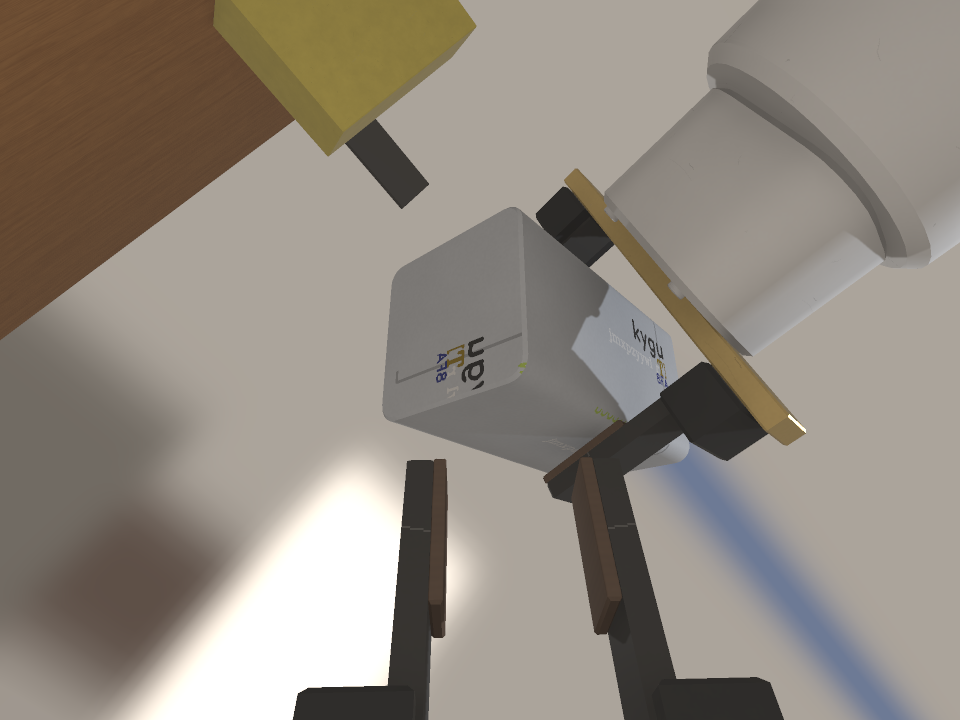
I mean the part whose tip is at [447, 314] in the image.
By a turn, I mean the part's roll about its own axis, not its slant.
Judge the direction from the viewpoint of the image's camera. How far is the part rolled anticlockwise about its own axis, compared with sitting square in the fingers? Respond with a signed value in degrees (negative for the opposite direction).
-24.2
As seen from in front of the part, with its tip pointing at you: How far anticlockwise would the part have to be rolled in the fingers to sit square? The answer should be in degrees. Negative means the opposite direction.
24.2
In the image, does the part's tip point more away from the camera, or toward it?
toward
